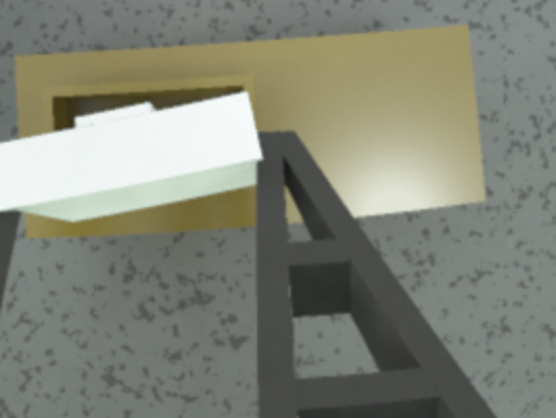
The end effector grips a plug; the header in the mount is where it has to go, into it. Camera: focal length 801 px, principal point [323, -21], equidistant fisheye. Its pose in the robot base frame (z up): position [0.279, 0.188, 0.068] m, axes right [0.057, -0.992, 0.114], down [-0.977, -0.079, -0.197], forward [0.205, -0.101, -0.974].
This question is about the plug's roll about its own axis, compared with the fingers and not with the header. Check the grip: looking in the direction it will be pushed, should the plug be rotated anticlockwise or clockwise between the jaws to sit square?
It should be rotated clockwise between the jaws.
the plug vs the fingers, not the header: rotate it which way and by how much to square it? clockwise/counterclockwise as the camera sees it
clockwise, 10°
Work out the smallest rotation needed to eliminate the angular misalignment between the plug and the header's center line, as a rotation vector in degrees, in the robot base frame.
[5, -8, 0]
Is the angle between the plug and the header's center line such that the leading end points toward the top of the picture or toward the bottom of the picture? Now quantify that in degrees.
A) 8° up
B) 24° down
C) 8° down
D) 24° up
C
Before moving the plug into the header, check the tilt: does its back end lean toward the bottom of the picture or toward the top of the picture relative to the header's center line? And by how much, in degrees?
8° up
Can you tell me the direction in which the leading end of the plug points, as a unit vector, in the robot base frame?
[-0.14, -0.09, -0.99]
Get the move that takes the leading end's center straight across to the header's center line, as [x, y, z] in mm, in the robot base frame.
[9.1, 3.1, 0.0]
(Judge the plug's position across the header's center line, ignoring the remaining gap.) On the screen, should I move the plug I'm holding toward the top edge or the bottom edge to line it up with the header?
top
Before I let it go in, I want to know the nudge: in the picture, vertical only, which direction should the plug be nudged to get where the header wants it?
Up
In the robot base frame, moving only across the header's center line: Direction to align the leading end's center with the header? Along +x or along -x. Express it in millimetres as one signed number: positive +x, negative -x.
9.1
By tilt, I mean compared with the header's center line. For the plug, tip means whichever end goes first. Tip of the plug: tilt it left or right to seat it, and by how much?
Left by 5°
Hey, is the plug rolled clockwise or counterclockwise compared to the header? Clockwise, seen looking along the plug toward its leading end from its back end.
Counterclockwise
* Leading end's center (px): [163, 180]
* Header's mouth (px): [148, 115]
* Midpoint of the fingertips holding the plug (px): [139, 150]
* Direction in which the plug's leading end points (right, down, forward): [-0.03, 0.34, 0.94]
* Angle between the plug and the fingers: 49°
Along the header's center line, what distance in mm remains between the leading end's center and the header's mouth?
Hard to tell from nearly end-on: roughly 0 to 13 mm. A look from the side would help.
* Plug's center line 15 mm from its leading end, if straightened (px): [152, 186]
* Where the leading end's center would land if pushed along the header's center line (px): [164, 179]
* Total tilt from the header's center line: 10°
